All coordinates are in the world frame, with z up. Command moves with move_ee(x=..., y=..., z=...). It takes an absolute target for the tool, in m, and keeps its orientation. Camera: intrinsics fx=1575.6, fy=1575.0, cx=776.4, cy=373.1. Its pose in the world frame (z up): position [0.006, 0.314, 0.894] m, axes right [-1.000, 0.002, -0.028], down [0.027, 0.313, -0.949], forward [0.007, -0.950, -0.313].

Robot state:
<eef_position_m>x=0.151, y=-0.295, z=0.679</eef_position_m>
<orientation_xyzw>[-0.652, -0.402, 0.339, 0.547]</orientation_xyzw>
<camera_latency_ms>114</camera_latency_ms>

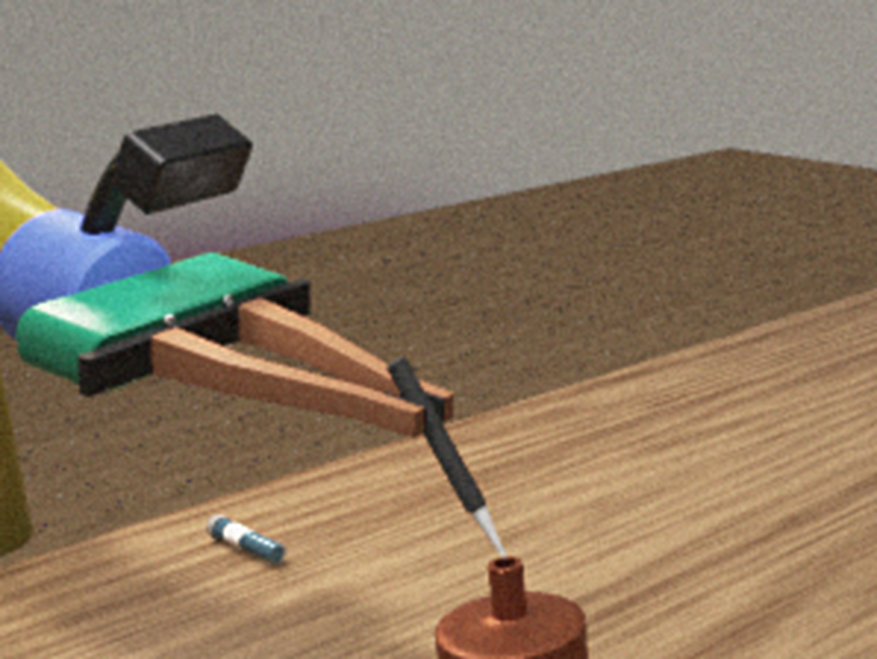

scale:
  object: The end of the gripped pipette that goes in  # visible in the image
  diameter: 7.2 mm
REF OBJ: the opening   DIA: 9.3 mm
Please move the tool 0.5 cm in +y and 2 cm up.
move_ee(x=0.151, y=-0.290, z=0.699)

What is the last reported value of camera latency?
114 ms
